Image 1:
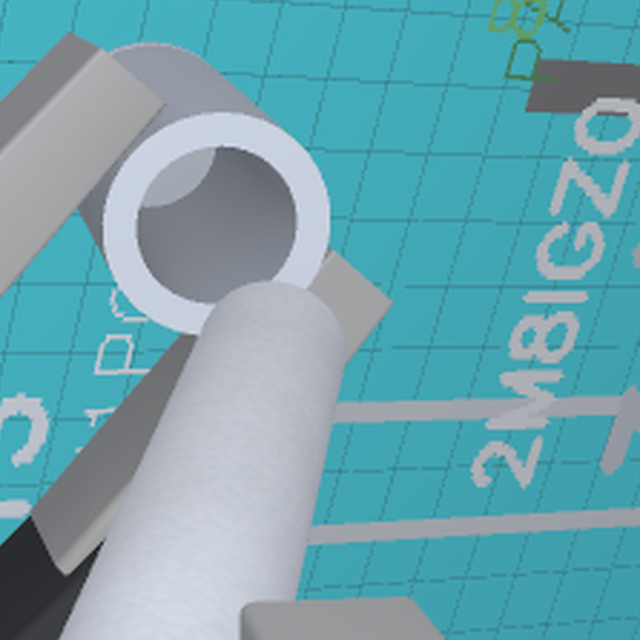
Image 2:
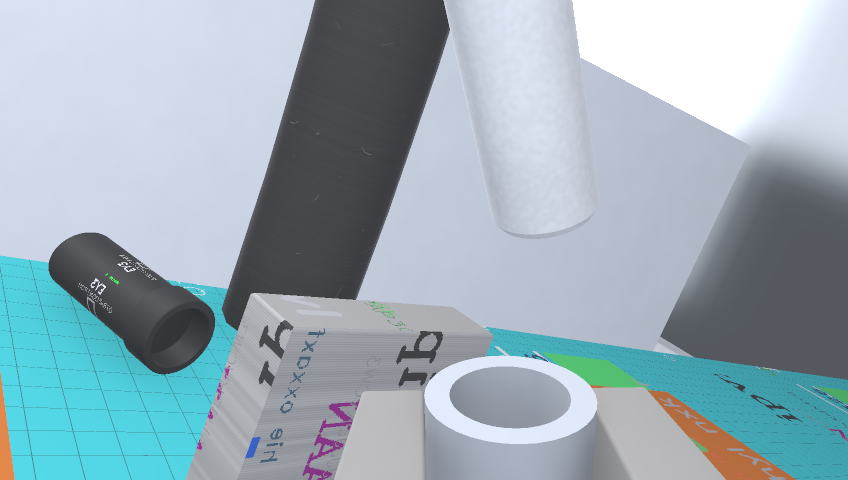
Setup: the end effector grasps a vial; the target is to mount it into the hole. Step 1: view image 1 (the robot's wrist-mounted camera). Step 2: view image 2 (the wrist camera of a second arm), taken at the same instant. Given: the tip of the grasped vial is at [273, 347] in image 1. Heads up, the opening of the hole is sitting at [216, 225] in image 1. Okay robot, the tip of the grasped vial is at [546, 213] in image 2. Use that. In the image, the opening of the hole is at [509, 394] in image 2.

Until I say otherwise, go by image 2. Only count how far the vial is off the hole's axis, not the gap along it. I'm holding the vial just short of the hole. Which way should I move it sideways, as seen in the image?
Left.
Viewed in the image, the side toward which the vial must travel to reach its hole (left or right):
Left
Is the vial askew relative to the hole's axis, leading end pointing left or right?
right
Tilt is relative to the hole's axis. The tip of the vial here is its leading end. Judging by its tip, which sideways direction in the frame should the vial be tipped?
Left
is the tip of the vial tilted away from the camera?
yes
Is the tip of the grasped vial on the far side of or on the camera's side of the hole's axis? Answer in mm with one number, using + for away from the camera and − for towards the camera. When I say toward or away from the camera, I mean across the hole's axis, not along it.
-3
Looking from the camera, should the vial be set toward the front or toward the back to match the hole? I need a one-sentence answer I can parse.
It should be set toward the back.
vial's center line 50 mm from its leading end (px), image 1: [201, 564]
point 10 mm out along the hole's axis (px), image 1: [236, 250]
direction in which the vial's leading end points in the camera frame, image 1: [0.27, -0.23, 0.94]
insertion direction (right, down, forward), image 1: [-0.03, -0.24, 0.97]
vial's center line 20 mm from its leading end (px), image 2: [516, 49]
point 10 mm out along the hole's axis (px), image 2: [511, 326]
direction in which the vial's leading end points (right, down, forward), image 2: [0.24, 0.85, 0.48]
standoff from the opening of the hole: 26 mm
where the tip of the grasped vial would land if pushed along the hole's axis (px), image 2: [538, 407]
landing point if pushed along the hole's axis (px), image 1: [217, 271]
